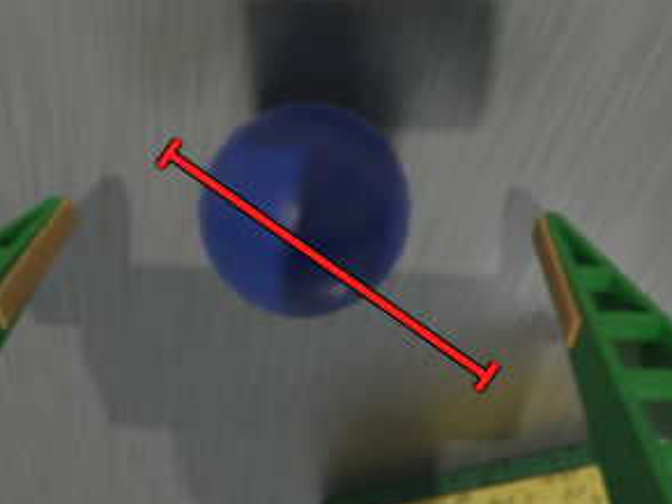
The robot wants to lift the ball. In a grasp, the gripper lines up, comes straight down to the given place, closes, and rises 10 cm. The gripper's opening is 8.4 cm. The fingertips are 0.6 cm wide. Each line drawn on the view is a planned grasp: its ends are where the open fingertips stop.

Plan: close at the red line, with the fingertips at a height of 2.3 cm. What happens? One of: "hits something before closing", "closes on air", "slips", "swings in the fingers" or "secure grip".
secure grip
